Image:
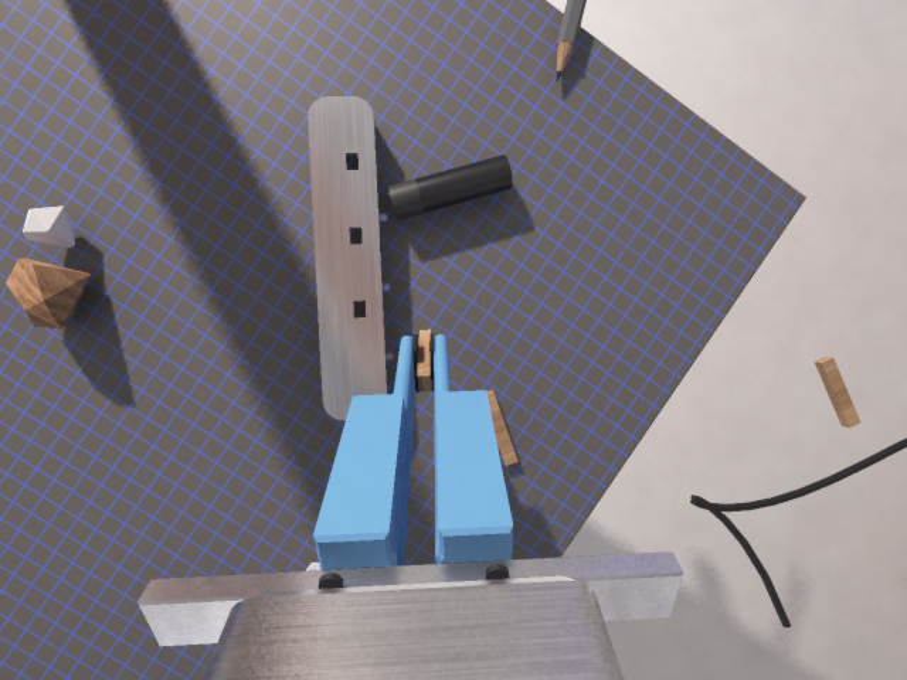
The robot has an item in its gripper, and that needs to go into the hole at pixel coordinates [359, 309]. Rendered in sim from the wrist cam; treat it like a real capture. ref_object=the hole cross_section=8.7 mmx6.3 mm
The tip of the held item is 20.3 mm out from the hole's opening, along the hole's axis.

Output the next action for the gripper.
Tilt the item's rear end 24° up in the image, pivoting on its tip. Move the item 34.3 mm left and 13.9 mm up in the image. Then push it straight in.
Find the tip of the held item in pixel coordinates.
(425, 336)
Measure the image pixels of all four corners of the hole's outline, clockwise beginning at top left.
(353, 301), (365, 300), (366, 317), (353, 317)
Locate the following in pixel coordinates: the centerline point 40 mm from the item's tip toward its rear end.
(424, 380)
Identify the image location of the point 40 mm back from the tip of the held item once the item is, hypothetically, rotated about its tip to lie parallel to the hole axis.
(424, 339)
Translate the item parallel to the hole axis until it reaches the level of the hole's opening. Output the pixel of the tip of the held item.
(425, 335)
